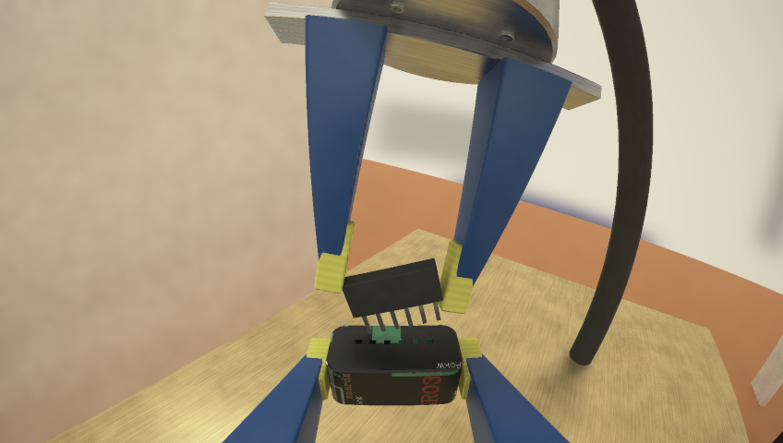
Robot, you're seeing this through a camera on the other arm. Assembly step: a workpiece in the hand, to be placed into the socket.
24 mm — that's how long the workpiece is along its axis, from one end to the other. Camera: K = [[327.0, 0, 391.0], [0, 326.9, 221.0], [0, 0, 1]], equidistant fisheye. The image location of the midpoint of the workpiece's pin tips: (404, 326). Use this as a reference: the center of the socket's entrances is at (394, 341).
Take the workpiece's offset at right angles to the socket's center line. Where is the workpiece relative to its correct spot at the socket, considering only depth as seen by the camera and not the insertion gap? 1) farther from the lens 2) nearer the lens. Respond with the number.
1
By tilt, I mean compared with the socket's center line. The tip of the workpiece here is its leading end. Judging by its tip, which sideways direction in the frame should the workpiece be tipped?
Left
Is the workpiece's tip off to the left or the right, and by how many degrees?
The right, 14.0°
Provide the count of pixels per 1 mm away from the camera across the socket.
1.9
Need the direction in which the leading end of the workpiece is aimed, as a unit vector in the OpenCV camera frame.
[0.24, 0.90, 0.37]
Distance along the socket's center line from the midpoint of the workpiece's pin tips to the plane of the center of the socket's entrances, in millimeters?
3.4 mm
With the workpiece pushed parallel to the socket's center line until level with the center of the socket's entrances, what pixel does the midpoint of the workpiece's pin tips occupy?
(404, 333)
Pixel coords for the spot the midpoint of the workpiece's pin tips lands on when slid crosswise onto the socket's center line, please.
(394, 334)
